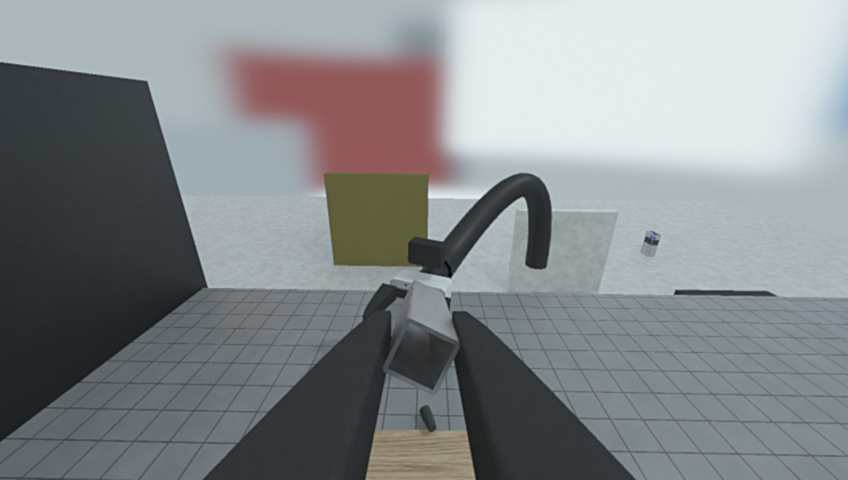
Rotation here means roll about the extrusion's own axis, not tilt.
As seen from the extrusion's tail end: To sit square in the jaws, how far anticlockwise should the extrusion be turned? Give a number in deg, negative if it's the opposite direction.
+25.9

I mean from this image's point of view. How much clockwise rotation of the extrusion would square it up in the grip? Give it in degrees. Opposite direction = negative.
-25.9

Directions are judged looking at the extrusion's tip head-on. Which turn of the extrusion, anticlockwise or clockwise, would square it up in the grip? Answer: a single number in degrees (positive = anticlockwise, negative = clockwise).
-25.9

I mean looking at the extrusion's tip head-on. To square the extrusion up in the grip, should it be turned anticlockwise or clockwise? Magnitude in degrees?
clockwise, 25.9 deg
